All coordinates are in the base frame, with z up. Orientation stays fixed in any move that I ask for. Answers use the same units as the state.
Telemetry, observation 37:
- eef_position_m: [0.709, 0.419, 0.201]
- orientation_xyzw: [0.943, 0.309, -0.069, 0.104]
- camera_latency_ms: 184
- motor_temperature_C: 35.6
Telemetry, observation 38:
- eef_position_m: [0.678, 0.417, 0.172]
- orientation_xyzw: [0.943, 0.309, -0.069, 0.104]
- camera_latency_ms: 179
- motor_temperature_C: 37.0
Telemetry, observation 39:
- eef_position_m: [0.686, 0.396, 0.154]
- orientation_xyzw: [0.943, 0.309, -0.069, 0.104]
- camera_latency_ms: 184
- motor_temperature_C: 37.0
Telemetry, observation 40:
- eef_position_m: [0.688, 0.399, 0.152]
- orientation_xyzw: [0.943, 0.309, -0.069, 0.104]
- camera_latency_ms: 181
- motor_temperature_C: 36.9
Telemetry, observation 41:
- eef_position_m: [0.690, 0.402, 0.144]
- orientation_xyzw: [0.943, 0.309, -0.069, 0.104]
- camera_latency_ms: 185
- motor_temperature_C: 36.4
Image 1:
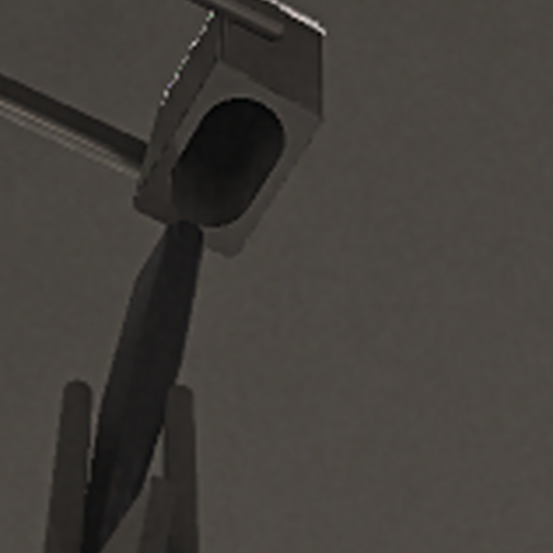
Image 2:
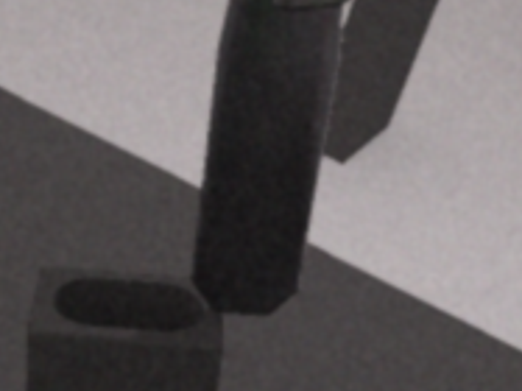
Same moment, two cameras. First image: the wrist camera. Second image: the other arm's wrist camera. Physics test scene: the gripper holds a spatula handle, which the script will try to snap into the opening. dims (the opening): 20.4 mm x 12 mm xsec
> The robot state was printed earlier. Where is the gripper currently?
[0.690, 0.402, 0.144]
